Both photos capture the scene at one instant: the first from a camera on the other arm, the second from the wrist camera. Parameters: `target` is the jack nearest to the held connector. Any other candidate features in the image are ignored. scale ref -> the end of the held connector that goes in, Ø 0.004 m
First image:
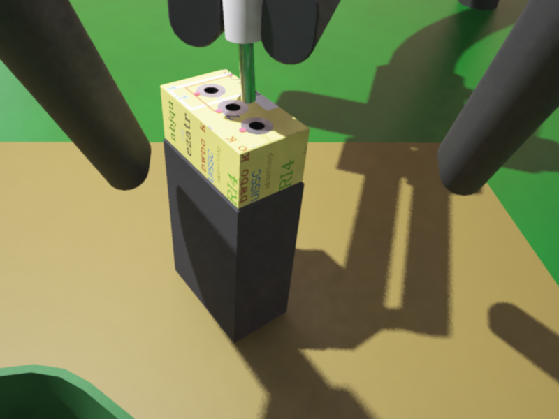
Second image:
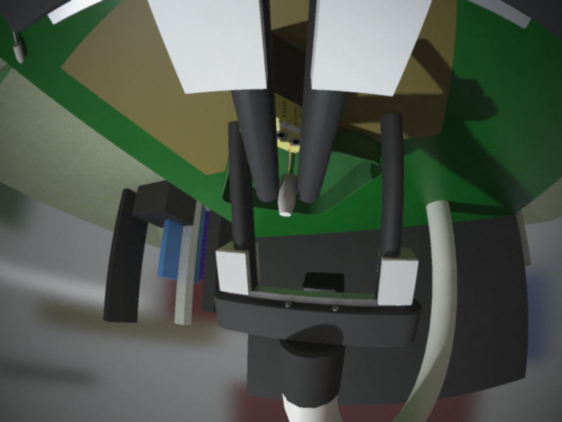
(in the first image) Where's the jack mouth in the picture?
[256, 125]

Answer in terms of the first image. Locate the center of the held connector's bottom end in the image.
[248, 101]

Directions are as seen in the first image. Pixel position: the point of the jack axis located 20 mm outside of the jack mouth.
[260, 59]

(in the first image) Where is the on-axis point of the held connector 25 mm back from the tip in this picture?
[243, 7]

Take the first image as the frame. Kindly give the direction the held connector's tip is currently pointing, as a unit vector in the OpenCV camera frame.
[0.01, 0.78, 0.63]

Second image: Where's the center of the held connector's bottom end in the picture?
[292, 153]

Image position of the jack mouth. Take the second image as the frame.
[295, 142]

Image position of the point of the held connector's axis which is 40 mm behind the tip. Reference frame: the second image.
[285, 210]

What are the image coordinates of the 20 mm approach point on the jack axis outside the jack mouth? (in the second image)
[296, 168]

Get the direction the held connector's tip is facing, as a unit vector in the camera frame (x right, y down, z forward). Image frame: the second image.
[0.11, -0.93, 0.35]

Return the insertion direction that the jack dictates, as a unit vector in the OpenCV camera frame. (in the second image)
[0.02, -0.94, 0.34]

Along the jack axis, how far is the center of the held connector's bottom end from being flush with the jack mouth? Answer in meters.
0.0079 m

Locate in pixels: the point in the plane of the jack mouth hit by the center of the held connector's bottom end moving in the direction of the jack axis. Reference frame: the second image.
[292, 143]

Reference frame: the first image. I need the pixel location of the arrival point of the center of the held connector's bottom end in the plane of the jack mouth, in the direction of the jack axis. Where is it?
[247, 126]

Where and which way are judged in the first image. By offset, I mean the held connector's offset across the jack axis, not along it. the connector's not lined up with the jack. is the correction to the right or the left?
to the right

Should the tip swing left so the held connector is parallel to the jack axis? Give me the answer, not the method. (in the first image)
yes

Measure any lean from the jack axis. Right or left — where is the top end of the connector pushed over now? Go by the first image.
It is pushed over to the left.

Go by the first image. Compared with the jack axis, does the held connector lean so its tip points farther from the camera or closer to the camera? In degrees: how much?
closer, 2 degrees

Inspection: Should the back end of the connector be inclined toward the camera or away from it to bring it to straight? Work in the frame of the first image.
The back end should be inclined 2° toward the camera.
